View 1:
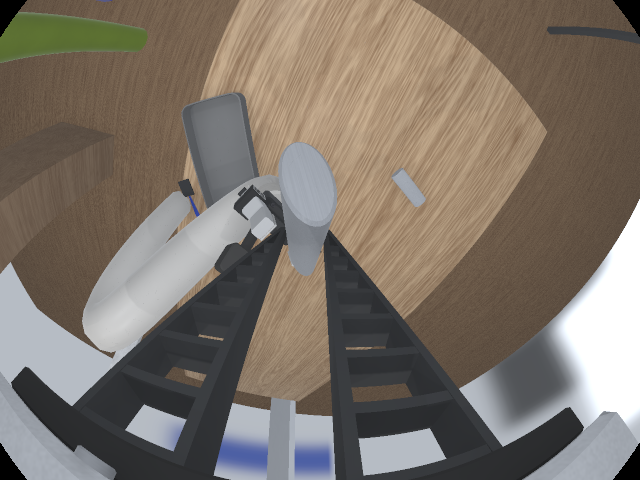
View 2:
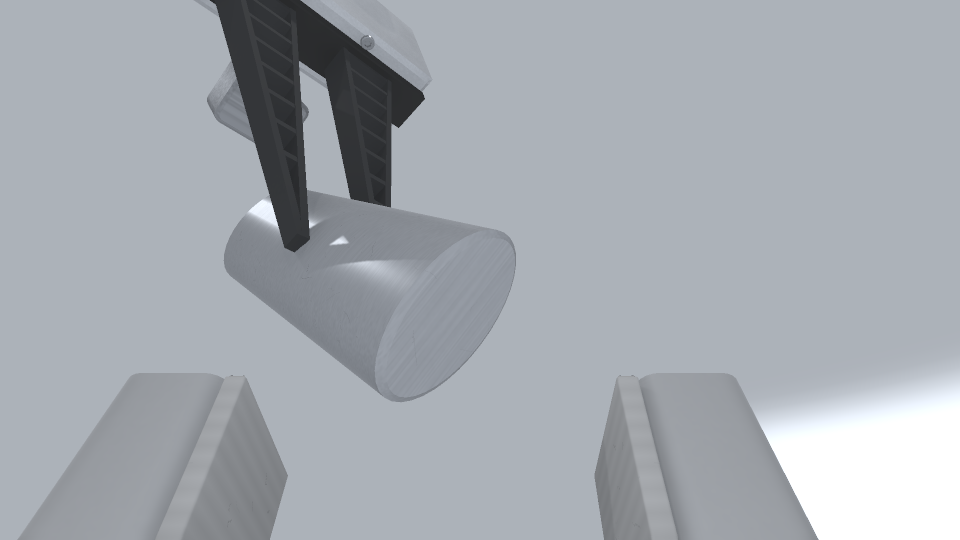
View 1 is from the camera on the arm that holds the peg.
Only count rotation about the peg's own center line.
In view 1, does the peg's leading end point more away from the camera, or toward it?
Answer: away

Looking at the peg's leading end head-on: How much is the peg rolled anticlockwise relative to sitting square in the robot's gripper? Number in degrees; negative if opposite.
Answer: -17.3

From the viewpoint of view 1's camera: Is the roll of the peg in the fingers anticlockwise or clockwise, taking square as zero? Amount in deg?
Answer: anticlockwise, 17.3°
